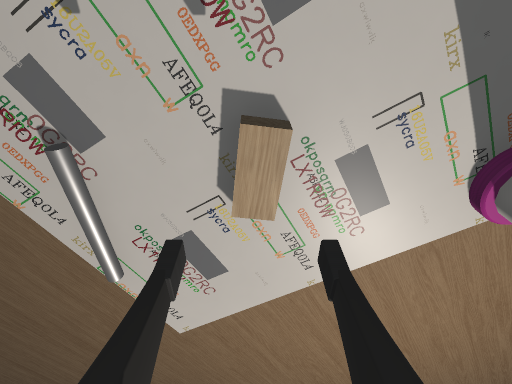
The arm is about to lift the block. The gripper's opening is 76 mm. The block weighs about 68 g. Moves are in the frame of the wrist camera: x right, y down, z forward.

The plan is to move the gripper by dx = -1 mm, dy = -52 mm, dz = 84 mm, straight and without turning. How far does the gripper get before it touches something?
All the way

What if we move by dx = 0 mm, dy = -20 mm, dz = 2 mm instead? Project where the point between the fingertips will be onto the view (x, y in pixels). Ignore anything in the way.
(252, 214)

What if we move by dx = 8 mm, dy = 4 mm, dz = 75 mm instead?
(262, 235)

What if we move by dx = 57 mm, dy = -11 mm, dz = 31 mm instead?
(335, 223)

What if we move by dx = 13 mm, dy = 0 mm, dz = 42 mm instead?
(270, 237)

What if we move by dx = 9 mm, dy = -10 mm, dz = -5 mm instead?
(268, 234)

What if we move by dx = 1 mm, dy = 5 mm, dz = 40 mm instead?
(253, 245)

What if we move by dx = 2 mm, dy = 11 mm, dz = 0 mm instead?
(255, 269)

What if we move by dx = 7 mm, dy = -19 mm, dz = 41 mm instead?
(262, 211)
